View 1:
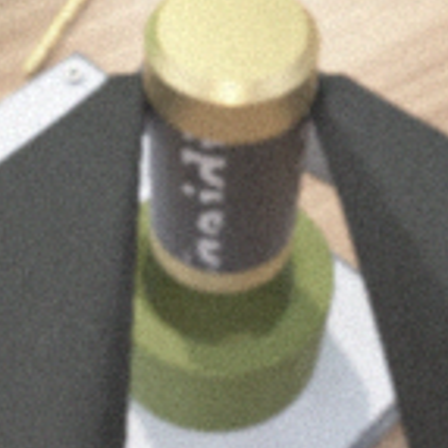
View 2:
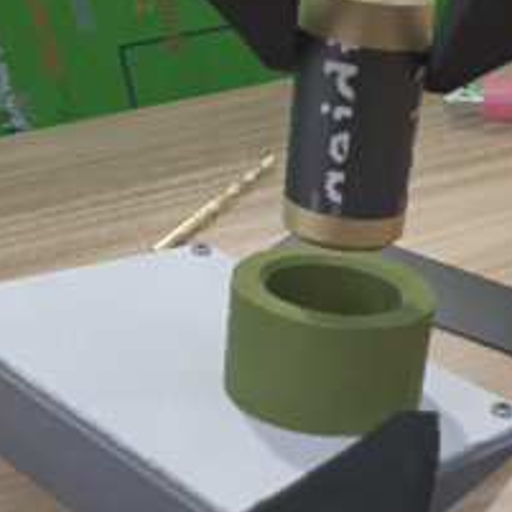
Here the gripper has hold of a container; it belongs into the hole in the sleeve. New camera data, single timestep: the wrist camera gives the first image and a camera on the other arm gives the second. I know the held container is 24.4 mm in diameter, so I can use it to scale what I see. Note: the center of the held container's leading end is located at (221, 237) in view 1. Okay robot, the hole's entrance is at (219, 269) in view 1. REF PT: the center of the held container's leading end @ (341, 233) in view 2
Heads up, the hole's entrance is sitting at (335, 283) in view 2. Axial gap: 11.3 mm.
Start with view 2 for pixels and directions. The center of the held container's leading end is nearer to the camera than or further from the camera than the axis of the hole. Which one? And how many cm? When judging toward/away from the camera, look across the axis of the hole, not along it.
Nearer, 0.10 cm
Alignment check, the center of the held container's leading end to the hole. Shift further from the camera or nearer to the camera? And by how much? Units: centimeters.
Further, 0.10 cm
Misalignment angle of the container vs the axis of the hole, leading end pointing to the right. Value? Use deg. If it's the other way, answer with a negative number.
+0.2
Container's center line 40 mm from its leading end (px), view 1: (230, 75)
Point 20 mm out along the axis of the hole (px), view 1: (223, 203)
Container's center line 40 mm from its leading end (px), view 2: (364, 31)
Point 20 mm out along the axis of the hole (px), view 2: (346, 190)
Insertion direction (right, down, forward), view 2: [-0.17, 0.87, 0.46]
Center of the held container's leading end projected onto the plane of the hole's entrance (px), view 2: (335, 285)
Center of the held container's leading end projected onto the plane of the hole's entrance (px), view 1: (219, 274)
